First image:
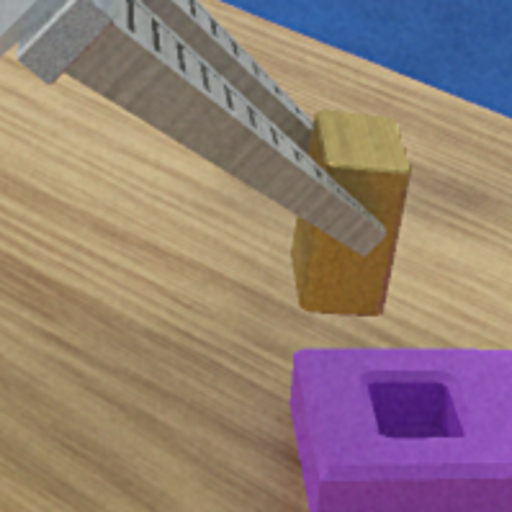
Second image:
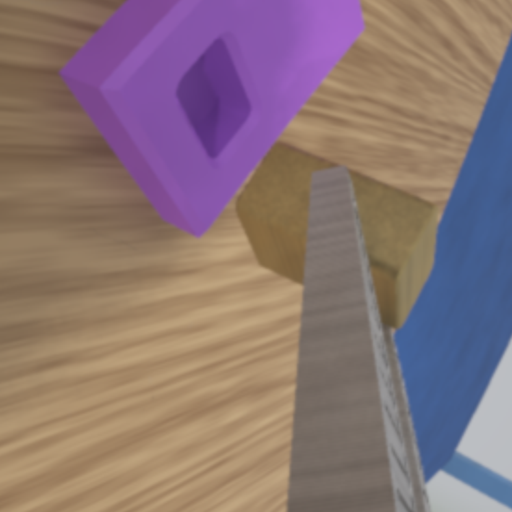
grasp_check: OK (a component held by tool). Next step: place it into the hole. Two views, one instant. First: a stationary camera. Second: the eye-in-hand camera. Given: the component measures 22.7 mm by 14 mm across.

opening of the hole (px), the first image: (416, 402)
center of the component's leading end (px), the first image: (336, 283)
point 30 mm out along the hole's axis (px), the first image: (433, 247)
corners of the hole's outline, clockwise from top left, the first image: (366, 373), (446, 374), (468, 433), (383, 434)
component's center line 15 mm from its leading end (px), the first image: (350, 205)
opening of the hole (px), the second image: (222, 103)
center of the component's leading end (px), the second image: (268, 206)
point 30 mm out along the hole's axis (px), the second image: (356, 156)
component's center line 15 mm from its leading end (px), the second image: (348, 240)
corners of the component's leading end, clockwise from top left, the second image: (277, 138), (296, 207), (260, 266), (233, 204)
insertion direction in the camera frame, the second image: [-0.82, -0.43, 0.37]
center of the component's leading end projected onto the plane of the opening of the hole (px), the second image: (170, 161)
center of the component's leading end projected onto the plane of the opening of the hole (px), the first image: (325, 400)
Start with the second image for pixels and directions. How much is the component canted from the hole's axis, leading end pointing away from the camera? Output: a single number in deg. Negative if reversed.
-6
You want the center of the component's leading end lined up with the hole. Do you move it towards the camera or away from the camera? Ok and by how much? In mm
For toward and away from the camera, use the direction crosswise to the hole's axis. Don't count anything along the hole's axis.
7.7 mm away
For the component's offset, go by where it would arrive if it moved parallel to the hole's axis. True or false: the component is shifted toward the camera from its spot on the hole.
True
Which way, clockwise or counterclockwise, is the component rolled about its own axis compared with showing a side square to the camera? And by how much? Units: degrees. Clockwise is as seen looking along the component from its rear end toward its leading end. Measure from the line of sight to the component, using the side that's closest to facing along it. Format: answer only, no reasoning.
23° clockwise
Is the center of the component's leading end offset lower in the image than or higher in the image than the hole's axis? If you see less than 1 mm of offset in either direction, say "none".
lower
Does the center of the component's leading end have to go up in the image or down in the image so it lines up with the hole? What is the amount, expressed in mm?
13.7 mm up
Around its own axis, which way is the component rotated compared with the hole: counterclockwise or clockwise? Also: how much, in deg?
0°
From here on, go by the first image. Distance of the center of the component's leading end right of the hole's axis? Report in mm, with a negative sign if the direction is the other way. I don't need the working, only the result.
-15.7
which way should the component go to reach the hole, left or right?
right
